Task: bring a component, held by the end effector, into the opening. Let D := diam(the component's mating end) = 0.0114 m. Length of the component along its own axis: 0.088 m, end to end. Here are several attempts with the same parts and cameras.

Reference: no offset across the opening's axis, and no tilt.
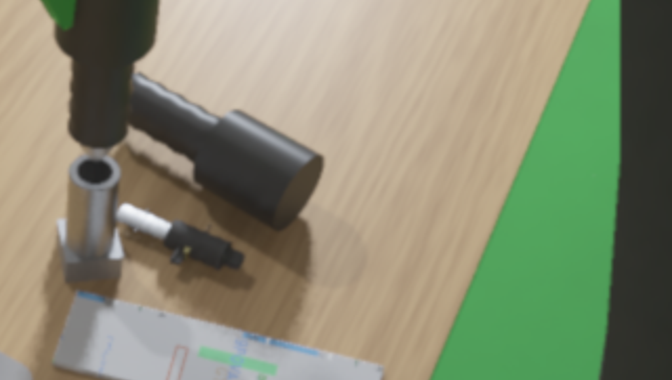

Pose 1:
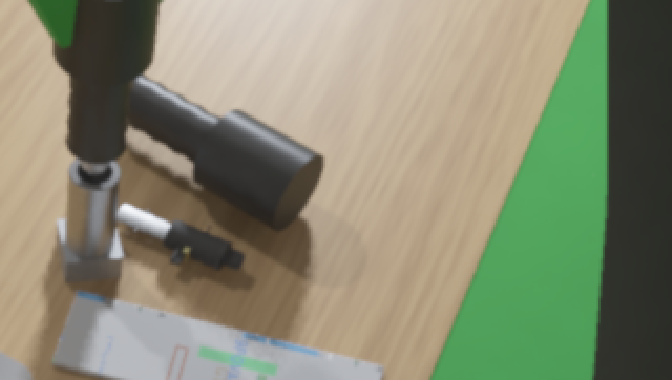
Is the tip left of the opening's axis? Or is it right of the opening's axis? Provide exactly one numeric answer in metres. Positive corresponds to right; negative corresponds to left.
-0.0002
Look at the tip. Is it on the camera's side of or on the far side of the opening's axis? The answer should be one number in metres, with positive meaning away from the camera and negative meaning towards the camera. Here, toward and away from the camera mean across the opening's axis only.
-0.0001
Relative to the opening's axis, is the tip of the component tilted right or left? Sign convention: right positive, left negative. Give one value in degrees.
0
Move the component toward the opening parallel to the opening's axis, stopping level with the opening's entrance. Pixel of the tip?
[94, 171]

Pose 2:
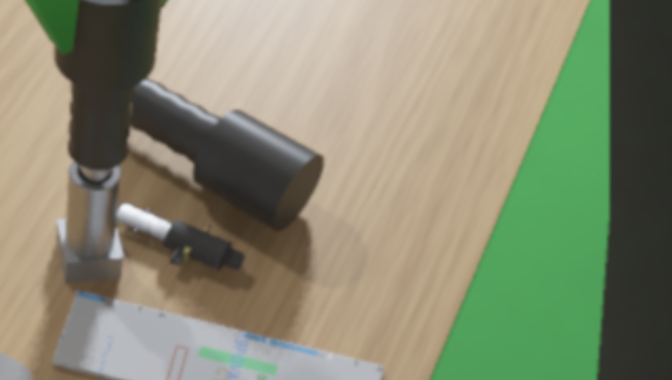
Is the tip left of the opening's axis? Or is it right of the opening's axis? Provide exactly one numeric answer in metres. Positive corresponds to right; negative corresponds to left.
0.0004
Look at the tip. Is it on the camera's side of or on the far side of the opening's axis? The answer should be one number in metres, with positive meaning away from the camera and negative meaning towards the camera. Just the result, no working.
-0.0023
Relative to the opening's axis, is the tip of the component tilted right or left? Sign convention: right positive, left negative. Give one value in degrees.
0
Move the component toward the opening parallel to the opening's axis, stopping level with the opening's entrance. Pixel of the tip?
[95, 176]

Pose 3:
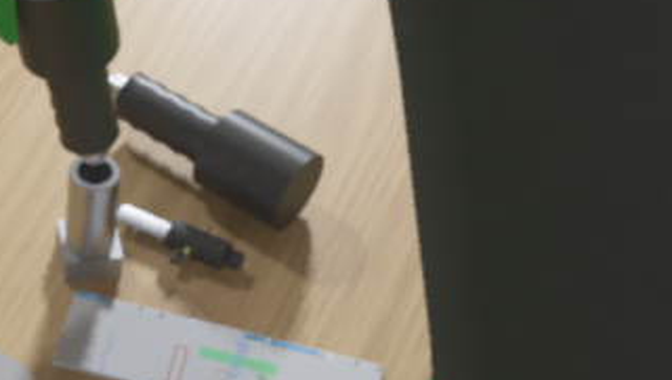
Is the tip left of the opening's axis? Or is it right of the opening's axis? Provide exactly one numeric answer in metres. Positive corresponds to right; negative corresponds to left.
-0.0003
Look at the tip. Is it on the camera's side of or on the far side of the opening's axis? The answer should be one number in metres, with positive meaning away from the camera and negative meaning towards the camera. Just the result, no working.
-0.0002
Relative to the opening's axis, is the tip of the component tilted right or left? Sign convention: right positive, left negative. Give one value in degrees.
11
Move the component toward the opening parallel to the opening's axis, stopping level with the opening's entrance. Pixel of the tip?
[93, 171]

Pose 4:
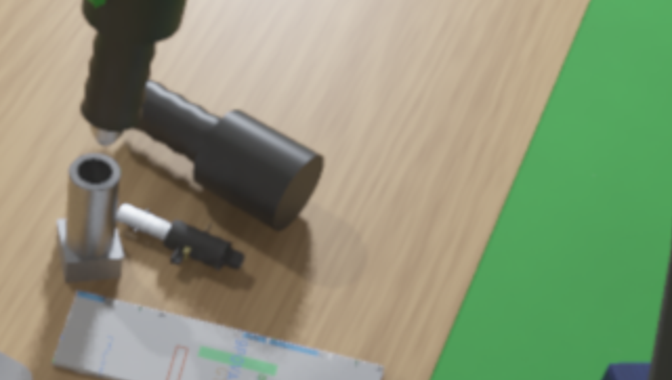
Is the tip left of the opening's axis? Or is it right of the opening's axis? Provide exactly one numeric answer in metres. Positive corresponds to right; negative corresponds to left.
0.0025
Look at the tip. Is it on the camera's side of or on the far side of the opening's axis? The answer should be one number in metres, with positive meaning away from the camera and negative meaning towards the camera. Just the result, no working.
0.0042
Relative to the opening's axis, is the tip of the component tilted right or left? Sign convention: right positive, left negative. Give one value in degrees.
-6
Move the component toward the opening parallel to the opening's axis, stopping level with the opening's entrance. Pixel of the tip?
[102, 162]

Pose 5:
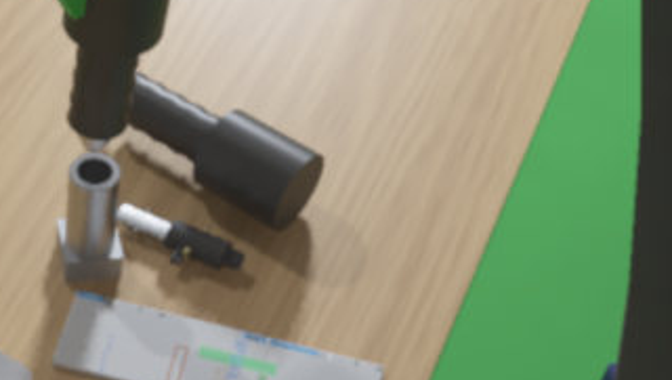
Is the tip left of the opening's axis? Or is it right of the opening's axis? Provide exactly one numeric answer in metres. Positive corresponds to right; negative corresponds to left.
-0.0012
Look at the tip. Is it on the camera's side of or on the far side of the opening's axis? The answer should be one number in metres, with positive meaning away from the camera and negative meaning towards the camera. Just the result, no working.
0.0017
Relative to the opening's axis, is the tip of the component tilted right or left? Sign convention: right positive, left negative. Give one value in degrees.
-4
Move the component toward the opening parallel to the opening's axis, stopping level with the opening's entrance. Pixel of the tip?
[91, 167]

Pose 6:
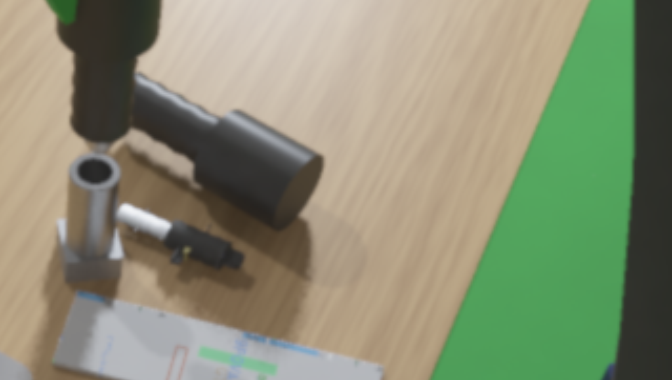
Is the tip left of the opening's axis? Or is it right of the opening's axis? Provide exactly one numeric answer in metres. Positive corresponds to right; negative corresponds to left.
0.0008
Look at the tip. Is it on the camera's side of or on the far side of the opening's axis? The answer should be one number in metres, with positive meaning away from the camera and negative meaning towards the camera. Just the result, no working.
-0.0019
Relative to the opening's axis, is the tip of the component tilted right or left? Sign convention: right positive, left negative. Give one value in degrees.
0
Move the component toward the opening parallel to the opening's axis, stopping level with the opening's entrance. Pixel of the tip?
[96, 175]

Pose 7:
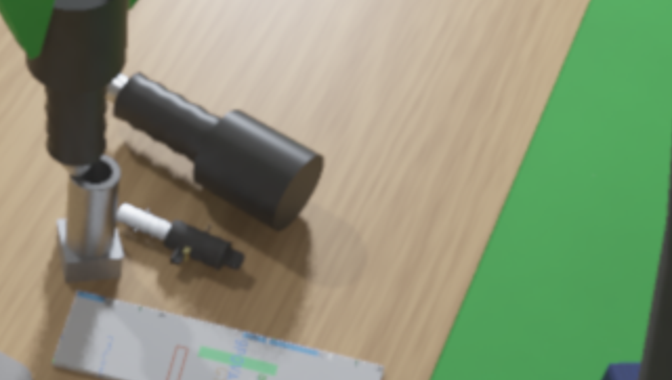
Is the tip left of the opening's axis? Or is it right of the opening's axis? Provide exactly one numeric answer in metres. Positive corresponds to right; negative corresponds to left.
-0.0062
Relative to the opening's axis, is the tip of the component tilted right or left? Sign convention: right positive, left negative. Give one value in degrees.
2
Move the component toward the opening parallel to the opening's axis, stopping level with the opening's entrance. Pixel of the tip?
[76, 171]
